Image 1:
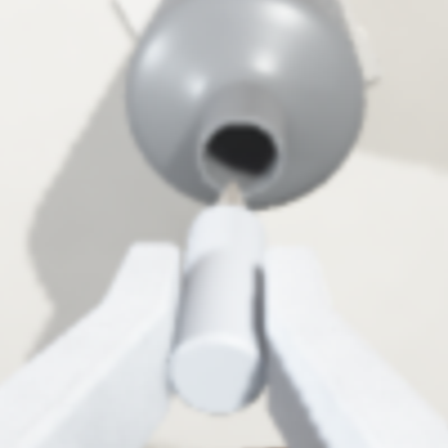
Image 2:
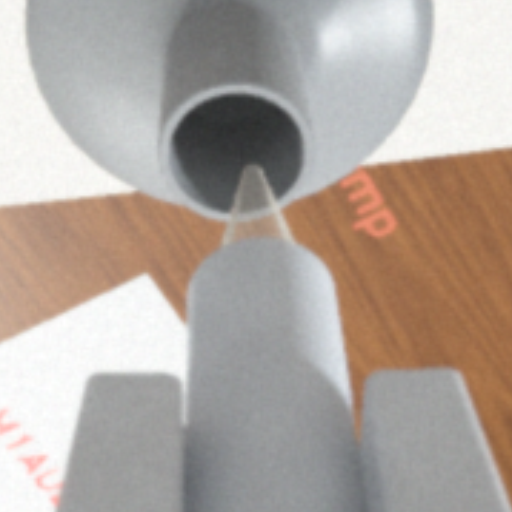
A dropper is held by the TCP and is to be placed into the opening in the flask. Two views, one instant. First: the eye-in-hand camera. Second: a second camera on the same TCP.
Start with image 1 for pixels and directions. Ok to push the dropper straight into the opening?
No. Move the dropper 3.3 mm to the near side. Then guide it straight in.

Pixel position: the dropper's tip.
(232, 186)

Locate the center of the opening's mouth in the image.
(240, 157)

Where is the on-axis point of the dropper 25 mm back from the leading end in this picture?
(229, 229)

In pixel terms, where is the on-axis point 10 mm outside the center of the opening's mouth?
(239, 172)

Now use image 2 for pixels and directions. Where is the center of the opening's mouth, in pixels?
(236, 154)

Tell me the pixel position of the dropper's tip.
(252, 172)

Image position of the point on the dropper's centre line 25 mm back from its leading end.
(259, 274)

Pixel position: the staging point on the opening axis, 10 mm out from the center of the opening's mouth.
(238, 188)

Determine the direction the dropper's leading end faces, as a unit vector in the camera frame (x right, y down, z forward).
[0.00, -0.40, 0.92]

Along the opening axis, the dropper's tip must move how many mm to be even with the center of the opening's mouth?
11.3 mm

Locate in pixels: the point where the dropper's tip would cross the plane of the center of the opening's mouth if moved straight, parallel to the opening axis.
(249, 134)

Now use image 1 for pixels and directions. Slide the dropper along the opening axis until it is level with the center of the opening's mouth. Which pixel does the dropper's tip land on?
(234, 169)

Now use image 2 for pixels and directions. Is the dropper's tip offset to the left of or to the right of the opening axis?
right

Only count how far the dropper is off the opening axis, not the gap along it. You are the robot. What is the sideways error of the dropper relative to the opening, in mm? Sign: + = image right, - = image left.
+2.0 mm
